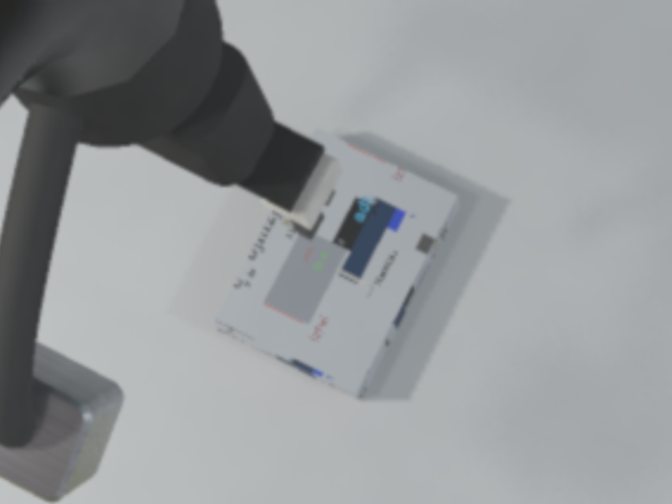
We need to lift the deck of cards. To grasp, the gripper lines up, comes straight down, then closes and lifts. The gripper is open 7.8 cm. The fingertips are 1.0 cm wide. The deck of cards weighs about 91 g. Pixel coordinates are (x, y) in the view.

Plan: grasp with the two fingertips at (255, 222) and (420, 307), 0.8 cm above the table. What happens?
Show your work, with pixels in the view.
Way in: clear.
The fingers overlap it by 1.1 cm from their tips.
Width at the pads: 6.5 cm
Once gripped, the pads press on it head-on.
Weight: about 91 g
Center of mass: (338, 264), 0.1 cm horizontally from the middle of where it's gripped
The pads can hold that.
Answer: It's held firmly, and lifts cleanly.
